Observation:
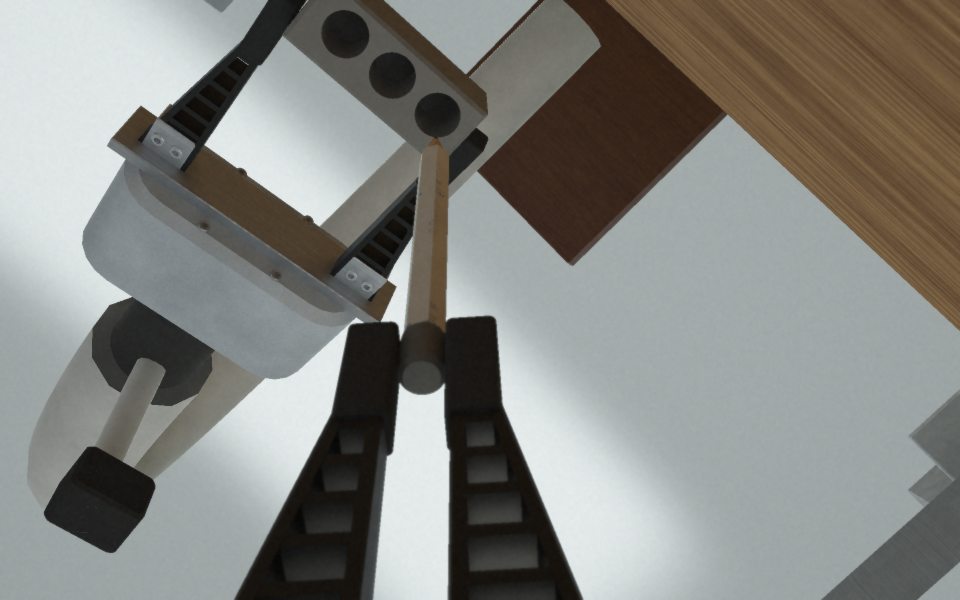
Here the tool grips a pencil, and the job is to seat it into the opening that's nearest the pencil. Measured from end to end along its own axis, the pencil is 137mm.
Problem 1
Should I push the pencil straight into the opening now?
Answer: Yes. It's lined up and straight, so push it straight in.
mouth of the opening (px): (437, 115)
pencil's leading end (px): (435, 137)
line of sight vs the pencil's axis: 18 deg
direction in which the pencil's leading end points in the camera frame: [-0.02, -0.46, 0.89]
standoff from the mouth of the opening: 28.5 mm
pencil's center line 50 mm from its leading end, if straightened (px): (431, 198)
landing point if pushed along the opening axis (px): (437, 110)
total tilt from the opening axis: 0 deg
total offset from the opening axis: 1.7 mm
